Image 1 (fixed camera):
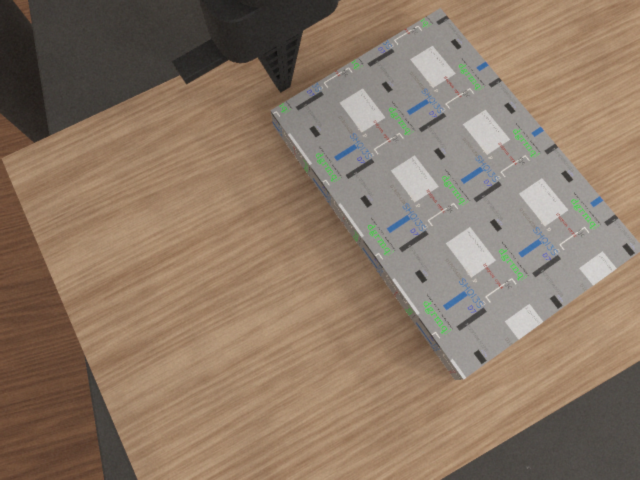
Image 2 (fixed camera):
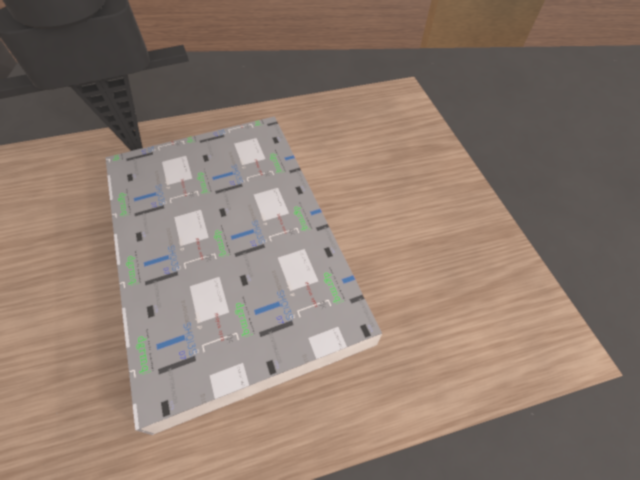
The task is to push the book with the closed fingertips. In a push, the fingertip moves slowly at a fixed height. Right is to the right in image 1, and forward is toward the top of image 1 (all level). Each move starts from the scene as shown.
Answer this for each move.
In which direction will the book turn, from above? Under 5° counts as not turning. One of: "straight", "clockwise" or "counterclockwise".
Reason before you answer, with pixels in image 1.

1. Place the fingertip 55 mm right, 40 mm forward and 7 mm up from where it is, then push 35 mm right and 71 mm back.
Center of mass: (447, 183)
Path: (357, 33) to (408, 120)
Looking along the push, its line passes 1 mm right of the center of mass.
That leaves almost no lever to turn it.
Answer: straight

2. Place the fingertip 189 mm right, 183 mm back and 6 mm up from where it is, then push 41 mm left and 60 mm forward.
Center of mass: (447, 183)
Path: (572, 337) to (501, 246)
Looking along the push, its line passes 3 mm right of the center of mass.
That leaves almost no lever to turn it.
Answer: straight

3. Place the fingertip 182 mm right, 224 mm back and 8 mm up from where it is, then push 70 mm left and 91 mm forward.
Center of mass: (447, 183)
Path: (570, 403) to (449, 260)
Looking along the push, its line passes 35 mm left of the center of mass.
Pushing on the left turns it clockwise.
Answer: clockwise
